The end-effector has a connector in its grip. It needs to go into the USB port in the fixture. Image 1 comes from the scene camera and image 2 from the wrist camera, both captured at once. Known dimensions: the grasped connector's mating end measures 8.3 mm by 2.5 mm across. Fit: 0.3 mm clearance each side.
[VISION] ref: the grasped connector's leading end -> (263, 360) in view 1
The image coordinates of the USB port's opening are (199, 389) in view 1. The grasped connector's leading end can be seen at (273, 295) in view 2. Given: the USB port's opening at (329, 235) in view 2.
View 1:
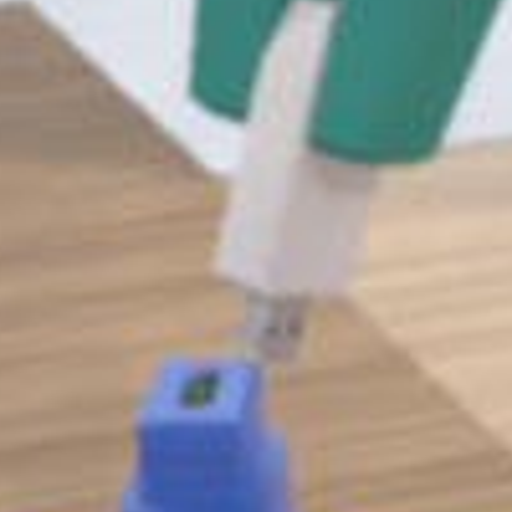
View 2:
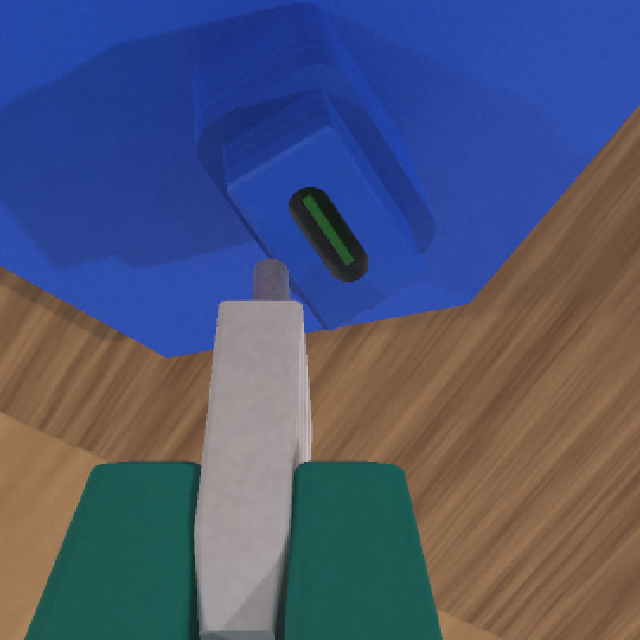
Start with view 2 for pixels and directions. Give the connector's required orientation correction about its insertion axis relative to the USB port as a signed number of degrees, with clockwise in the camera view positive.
-28.2°
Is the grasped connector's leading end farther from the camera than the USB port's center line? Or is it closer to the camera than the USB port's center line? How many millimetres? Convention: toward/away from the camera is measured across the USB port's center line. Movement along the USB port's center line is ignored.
Farther, 3 mm
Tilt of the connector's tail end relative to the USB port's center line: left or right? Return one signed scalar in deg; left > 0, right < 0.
9.9
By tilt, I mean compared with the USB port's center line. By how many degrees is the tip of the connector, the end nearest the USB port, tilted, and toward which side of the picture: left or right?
9.9° to the right
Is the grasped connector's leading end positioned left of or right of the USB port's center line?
Left
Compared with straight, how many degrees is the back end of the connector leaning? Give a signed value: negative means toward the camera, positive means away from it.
+16.9°
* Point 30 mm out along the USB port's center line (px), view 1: (174, 63)
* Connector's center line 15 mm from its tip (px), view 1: (303, 198)
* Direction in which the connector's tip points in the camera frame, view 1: [-0.25, 0.95, 0.19]
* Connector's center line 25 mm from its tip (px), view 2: (252, 575)
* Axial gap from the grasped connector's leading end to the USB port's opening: 2 mm
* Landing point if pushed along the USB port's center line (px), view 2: (271, 281)
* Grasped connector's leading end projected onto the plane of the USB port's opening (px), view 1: (264, 384)
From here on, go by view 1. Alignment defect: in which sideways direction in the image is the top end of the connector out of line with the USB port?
Right
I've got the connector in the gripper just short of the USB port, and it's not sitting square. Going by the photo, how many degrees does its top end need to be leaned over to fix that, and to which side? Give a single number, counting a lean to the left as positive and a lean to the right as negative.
17.2°
